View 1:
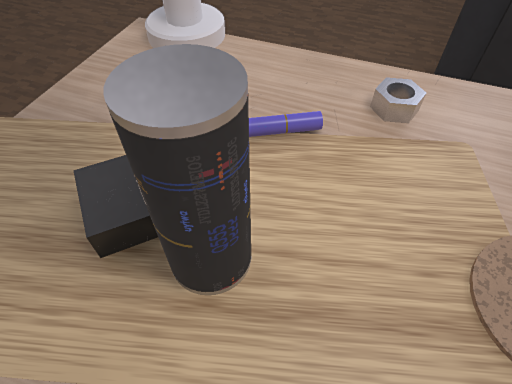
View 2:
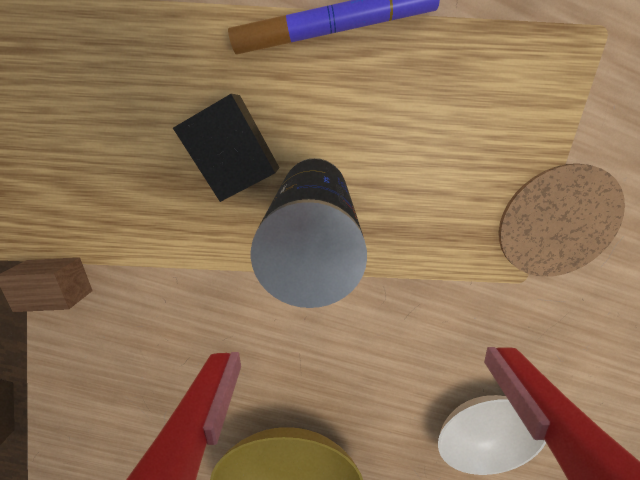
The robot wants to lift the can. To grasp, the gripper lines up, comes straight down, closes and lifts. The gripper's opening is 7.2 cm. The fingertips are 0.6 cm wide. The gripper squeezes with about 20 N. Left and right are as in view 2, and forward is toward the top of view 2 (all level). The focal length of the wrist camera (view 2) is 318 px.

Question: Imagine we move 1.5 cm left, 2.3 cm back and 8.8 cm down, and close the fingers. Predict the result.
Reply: It slips out as the fingers close.

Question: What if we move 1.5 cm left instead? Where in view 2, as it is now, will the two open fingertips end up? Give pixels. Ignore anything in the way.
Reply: (189, 358) and (432, 353)

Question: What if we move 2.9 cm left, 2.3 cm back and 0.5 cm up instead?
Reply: (148, 426) and (381, 422)

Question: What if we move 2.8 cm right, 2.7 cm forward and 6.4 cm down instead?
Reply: (330, 209) and (491, 205)
